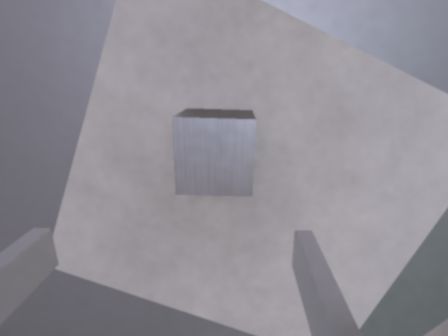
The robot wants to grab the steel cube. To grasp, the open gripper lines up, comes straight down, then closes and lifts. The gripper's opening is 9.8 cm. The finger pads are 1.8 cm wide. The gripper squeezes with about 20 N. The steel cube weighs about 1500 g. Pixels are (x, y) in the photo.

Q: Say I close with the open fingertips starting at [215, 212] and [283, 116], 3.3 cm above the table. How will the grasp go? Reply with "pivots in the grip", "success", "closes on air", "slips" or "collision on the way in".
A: slips
